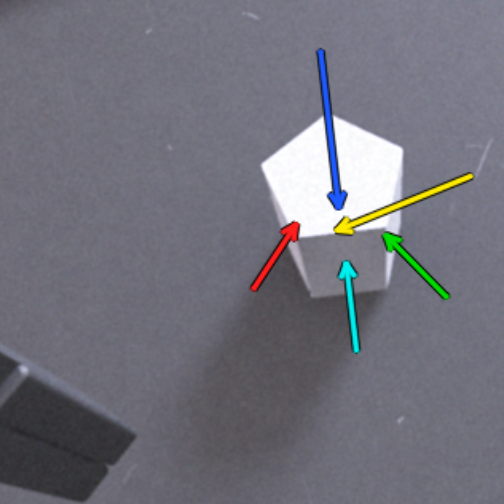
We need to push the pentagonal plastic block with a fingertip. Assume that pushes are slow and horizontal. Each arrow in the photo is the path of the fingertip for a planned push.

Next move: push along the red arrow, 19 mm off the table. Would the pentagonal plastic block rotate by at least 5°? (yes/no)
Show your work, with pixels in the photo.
The push goes from (253, 288) to (295, 224).
In the photo, it goes mostly up.
The center of mass is at (340, 215).
The push's line passes left of the center of mass.
Pushing up, left of the center of mass, turns it clockwise.
Answer: yes
